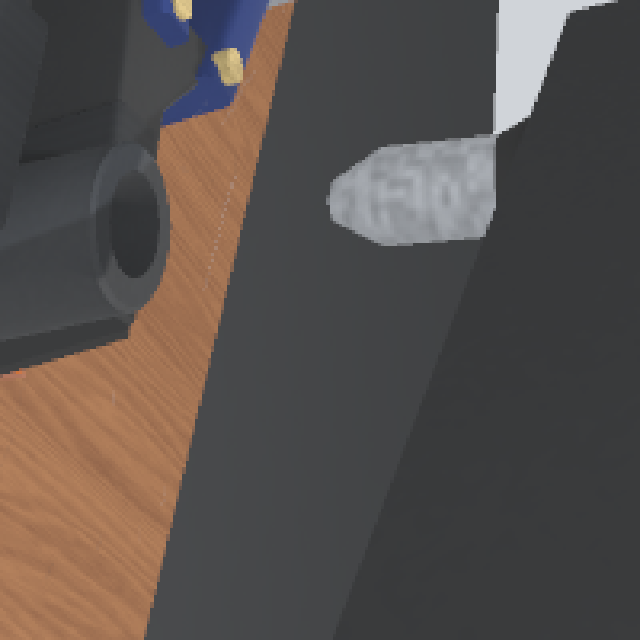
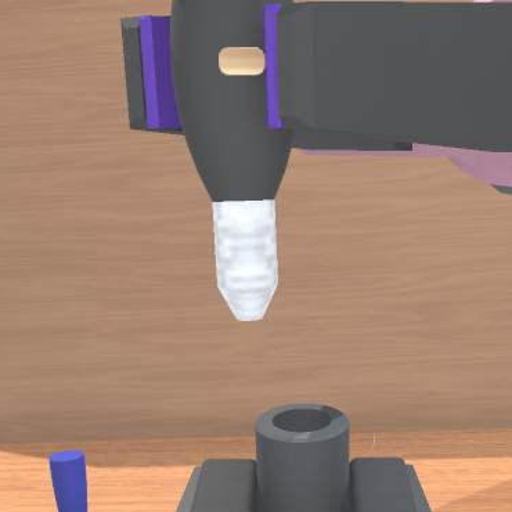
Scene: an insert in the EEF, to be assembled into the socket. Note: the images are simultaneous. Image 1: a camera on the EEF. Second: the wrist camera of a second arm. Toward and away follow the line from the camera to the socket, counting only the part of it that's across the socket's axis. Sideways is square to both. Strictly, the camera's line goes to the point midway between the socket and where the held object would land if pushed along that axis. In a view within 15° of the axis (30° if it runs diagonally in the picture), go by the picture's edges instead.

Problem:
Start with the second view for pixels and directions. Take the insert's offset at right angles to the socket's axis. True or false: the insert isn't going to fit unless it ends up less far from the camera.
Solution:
False
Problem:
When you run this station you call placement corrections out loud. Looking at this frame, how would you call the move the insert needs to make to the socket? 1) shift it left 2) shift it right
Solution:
2
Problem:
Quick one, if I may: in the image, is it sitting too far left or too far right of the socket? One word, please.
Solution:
left
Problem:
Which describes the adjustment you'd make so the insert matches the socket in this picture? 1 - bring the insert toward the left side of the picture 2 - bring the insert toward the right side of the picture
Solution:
2
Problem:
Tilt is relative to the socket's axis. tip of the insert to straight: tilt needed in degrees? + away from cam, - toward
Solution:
+6°
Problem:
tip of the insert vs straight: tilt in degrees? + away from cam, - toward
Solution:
-6°
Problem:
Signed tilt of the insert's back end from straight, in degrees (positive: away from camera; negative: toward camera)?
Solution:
+6°
